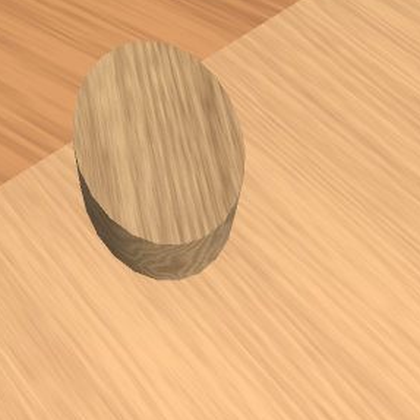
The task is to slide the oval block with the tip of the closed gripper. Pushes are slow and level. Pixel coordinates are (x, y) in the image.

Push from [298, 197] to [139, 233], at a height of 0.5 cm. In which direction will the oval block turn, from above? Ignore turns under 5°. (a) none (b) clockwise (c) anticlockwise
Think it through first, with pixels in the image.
In the image, it goes mostly left.
The center of mass is at [157, 154]. Projected to the push's height, it's at [156, 168].
The push's line passes below the center of mass.
Pushing left, below the center of mass, turns it clockwise.
Answer: b
